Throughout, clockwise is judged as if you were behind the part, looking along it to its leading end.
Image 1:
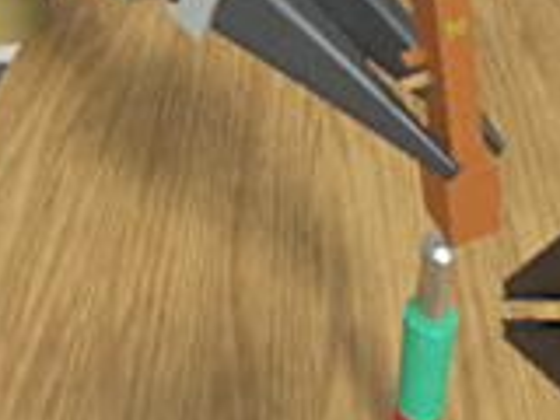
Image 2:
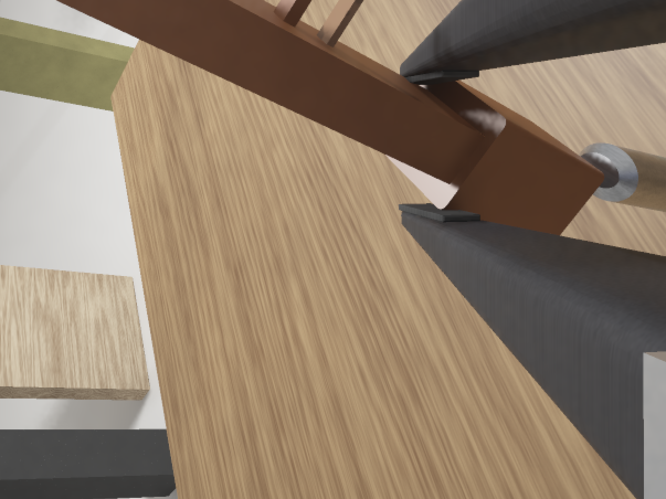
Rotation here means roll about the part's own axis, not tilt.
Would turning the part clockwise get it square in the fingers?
No
